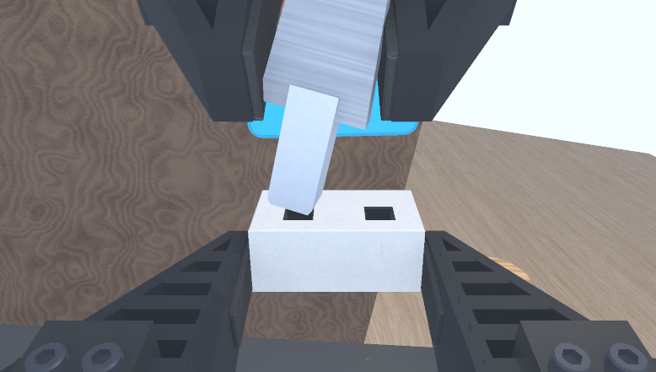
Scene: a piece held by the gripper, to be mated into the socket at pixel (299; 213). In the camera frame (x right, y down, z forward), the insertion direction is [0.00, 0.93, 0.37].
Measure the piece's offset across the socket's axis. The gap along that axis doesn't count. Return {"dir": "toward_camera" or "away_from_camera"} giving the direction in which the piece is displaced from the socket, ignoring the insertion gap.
{"dir": "toward_camera"}
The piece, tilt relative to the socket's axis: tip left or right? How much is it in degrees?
Left, 13°
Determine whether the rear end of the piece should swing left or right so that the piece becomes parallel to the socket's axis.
Left
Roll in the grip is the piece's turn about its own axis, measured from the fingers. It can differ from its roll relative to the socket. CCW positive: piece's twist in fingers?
-11°
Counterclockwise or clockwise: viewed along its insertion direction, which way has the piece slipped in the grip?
It has slipped clockwise in the grip.
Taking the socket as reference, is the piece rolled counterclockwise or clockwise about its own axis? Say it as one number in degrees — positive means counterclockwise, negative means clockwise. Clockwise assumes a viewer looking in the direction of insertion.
-11
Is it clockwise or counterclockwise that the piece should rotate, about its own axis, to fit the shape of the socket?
Counterclockwise
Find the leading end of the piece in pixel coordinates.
(294, 202)
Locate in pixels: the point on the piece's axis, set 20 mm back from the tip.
(327, 52)
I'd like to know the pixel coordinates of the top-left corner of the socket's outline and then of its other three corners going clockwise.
(287, 207), (312, 207), (311, 219), (284, 219)
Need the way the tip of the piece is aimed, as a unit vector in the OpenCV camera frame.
[-0.23, 0.90, 0.36]
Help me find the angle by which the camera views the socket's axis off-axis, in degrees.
63°
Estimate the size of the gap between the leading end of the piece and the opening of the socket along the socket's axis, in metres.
0.023 m
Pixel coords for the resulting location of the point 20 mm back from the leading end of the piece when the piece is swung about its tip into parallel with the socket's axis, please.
(288, 47)
